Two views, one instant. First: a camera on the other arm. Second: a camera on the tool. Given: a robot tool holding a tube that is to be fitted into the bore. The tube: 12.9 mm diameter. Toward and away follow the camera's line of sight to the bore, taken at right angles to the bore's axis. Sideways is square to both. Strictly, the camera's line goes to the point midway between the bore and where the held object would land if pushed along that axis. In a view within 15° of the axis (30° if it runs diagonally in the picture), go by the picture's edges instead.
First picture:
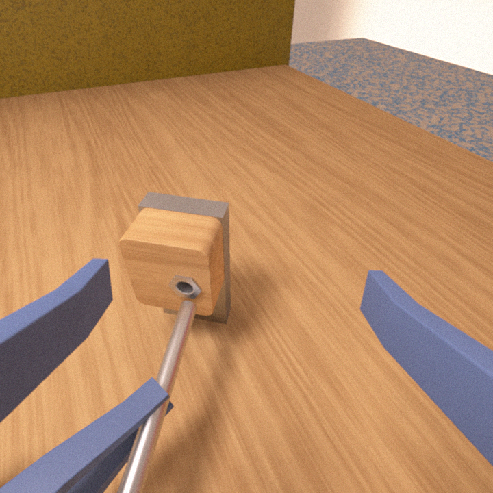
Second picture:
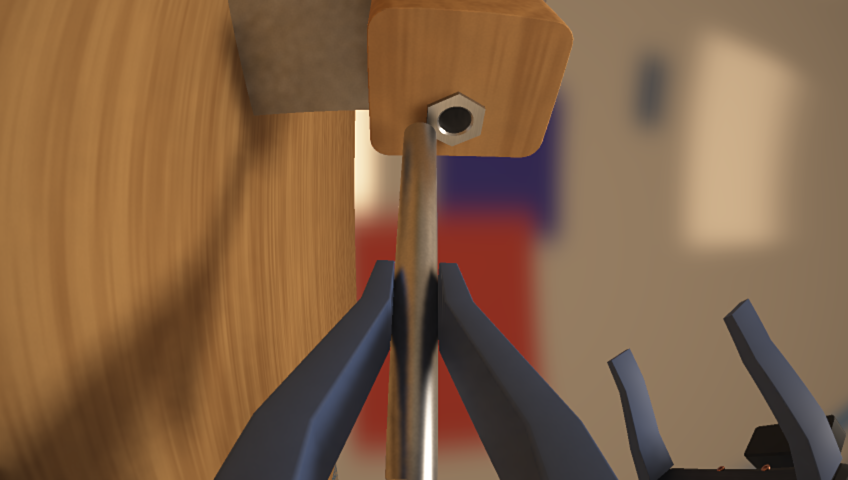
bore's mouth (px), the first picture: (184, 288)
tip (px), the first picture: (189, 305)
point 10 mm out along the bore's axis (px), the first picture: (180, 298)
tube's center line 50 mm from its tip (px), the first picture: (169, 367)
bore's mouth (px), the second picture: (455, 121)
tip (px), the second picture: (420, 134)
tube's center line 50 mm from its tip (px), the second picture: (417, 238)
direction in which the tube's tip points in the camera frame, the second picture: [0.01, -0.83, 0.56]
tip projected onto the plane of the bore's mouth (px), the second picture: (419, 128)
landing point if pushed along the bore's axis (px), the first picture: (191, 300)
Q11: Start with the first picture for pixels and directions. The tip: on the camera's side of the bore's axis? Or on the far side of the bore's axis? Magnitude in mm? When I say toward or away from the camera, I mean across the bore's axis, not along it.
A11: far side, 12.3 mm
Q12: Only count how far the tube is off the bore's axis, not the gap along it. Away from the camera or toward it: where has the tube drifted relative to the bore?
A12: Away from it
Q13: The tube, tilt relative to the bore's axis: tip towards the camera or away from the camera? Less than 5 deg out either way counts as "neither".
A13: neither
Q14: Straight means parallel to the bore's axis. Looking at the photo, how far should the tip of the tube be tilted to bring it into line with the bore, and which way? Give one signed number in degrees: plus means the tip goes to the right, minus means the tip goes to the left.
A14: 4°
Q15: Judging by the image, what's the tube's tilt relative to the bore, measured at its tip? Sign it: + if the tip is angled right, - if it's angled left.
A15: -4°
